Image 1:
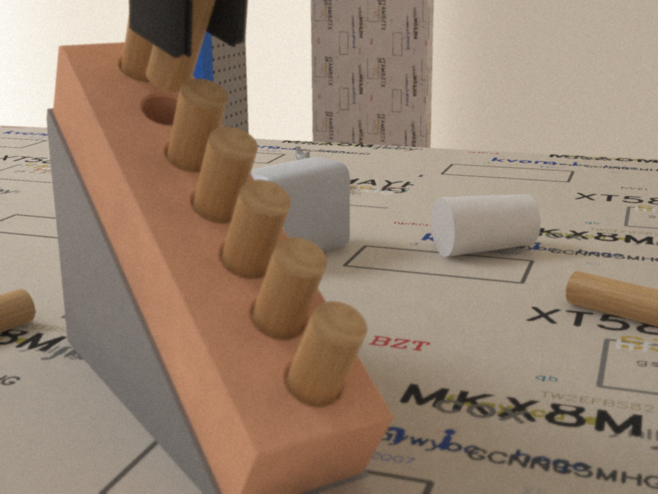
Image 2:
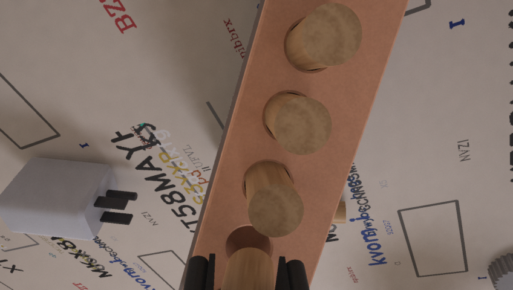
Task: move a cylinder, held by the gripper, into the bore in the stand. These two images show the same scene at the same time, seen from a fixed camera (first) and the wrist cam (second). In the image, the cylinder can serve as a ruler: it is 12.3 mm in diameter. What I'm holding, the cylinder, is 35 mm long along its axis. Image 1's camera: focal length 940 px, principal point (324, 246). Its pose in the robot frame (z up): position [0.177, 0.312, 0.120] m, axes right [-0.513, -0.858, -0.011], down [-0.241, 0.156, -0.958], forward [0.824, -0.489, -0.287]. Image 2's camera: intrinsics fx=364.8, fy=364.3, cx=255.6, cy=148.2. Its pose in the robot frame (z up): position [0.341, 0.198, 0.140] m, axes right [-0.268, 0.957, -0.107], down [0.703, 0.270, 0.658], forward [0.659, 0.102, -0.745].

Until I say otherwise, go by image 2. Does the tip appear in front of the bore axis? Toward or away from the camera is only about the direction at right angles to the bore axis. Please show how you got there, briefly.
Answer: Image 2: tip at (250, 269), bore at (248, 248)
Image 1: tip at (168, 78), bore at (165, 108)
Let g be the gap along the axis, d the offset away from image 2's camera, and s the offset to the right in image 2
s ≈ 0.2 mm
In image 2 it looks 5.4 mm out along the axis: 0.43 g + 0.9 d = 5.4
In image 1 it looks 8.4 mm out along the axis: 0.79 g + 0.42 d - 0.45 s = 8.4
Solving: g = 10.1 mm, d = 1.2 mm
Answer: no
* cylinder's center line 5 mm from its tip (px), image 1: (172, 63)
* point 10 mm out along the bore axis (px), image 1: (171, 80)
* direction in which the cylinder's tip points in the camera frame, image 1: [-0.34, 0.71, 0.62]
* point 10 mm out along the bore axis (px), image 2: (249, 265)
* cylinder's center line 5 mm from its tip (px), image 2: (249, 280)
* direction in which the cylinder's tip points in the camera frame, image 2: [0.04, -0.17, 0.98]
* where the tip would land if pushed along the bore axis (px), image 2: (249, 251)
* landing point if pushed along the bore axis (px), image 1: (162, 106)
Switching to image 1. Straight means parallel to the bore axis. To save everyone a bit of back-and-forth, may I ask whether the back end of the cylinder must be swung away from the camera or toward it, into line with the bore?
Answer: Toward
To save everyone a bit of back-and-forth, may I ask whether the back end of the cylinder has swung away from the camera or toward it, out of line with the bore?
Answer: Away
